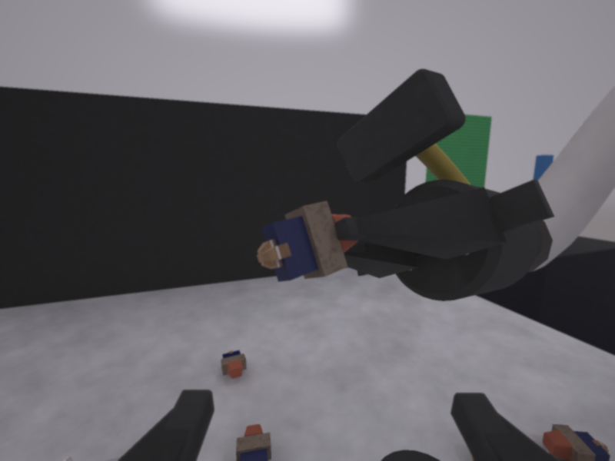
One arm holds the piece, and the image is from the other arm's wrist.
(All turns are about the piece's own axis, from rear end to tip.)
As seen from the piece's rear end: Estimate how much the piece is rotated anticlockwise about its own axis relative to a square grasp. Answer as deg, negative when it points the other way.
+8
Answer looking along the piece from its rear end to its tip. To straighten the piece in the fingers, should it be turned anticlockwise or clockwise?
Clockwise
